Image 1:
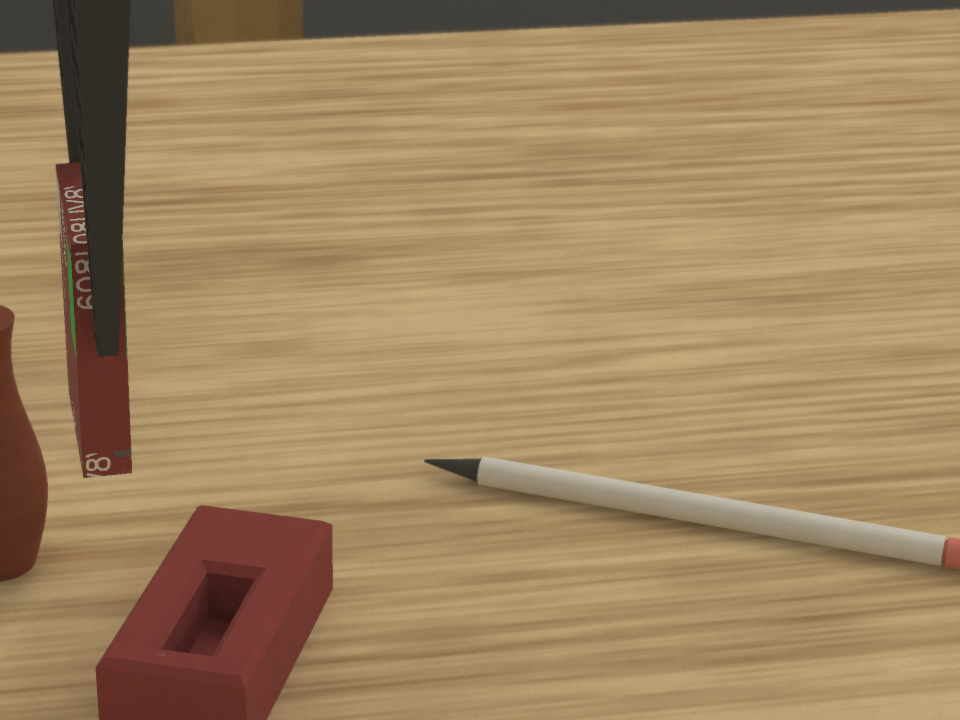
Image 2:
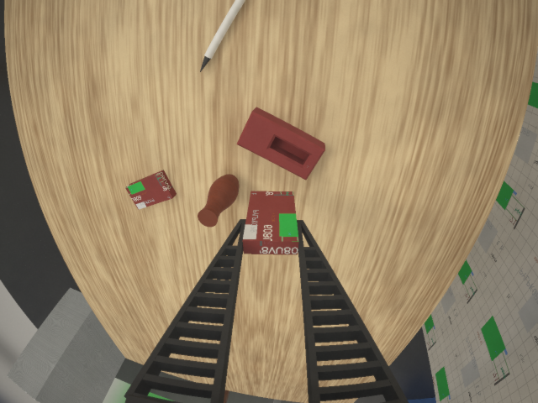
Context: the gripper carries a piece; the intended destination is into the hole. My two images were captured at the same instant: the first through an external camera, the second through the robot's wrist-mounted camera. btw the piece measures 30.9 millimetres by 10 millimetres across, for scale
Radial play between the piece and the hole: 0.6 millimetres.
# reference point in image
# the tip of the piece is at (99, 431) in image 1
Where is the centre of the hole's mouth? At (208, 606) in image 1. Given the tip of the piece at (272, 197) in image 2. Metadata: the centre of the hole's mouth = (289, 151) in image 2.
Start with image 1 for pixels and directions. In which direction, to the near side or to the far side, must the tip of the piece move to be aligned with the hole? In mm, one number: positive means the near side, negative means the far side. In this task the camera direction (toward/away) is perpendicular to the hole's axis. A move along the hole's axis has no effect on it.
6

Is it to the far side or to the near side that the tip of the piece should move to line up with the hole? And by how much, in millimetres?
Near side, 6 mm

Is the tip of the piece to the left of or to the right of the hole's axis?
Left

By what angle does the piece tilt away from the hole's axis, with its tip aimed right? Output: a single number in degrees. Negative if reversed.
-0.7

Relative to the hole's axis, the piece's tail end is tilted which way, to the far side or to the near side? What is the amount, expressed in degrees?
Near side, 8.0 degrees

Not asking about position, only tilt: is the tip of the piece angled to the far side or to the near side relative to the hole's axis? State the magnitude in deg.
Far side, 8.0 degrees

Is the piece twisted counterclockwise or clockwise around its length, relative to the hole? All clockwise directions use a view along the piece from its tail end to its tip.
Counterclockwise

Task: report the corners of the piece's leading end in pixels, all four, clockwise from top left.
(68, 391), (115, 386), (132, 473), (83, 478)

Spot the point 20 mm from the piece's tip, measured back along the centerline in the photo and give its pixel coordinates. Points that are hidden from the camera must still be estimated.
(95, 353)

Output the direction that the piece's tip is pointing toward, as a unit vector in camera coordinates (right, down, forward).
[-0.05, 0.82, 0.57]

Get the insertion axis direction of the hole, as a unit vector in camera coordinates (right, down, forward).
[-0.02, 0.89, 0.46]

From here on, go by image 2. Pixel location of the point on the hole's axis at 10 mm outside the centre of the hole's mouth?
(288, 156)

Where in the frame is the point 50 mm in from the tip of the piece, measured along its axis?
(270, 240)

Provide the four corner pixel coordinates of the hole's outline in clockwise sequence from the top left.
(275, 137), (309, 155), (303, 166), (269, 148)

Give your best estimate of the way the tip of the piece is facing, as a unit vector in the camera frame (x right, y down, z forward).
[0.02, -0.51, 0.86]

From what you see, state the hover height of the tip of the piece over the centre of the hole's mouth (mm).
42 mm

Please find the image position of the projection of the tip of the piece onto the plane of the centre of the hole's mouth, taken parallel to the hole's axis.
(279, 173)

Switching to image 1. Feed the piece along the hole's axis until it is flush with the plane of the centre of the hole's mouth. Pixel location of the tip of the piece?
(109, 598)
